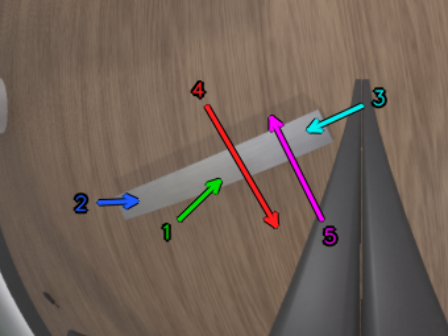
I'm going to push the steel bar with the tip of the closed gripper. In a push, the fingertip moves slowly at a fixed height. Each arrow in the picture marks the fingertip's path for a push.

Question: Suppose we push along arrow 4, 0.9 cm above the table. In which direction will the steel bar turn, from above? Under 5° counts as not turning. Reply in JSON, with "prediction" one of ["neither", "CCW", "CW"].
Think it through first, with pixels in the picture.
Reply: The push goes from (207, 106) to (275, 225).
In the picture, it goes mostly down.
The center of mass is at (203, 176).
The push's line passes right of the center of mass.
Pushing down, right of the center of mass, turns it clockwise.
Answer: {"prediction": "CW"}
